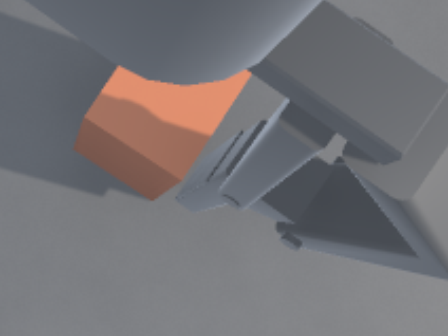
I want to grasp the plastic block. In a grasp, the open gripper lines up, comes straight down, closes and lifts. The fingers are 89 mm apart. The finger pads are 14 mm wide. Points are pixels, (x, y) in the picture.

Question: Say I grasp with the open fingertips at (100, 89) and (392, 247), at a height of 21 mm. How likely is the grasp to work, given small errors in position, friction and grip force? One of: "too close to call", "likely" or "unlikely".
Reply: too close to call
